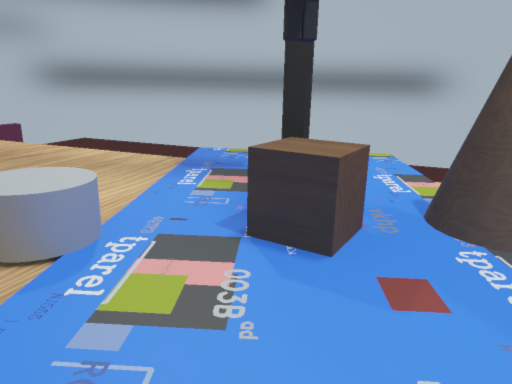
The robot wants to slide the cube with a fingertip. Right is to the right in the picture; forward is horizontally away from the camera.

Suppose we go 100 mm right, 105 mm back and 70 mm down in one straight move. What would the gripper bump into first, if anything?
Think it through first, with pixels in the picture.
Path of the gripper's tip: [299, 40] to [490, 157]
Height above the table: 107 mm to 37 mm
After 137 mm, a finger hits the wooden cone at [477, 133].
Answer: The wooden cone
